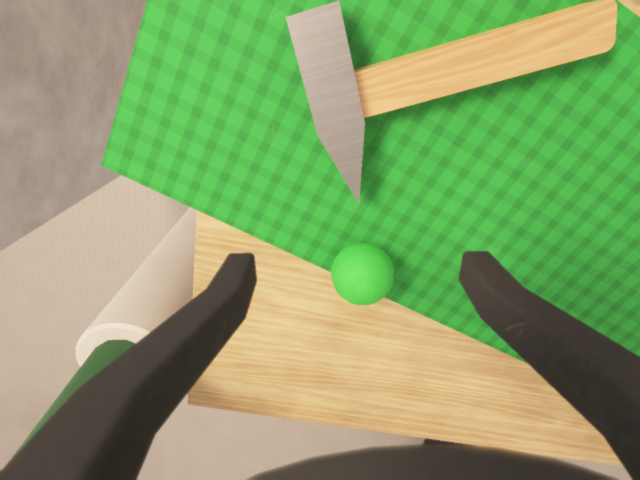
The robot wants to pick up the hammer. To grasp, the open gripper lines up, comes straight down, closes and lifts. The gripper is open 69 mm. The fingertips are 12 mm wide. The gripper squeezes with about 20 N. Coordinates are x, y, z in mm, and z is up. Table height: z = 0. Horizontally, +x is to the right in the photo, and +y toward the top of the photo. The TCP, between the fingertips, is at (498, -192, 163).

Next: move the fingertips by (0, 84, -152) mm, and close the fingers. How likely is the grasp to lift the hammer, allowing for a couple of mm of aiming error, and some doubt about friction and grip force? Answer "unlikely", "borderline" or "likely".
borderline

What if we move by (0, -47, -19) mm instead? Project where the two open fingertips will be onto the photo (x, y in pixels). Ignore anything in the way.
(271, 339) and (429, 338)

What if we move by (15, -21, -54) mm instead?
(308, 248) and (450, 246)

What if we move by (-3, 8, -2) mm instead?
(246, 244) and (454, 242)

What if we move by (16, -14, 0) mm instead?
(305, 302) and (501, 301)
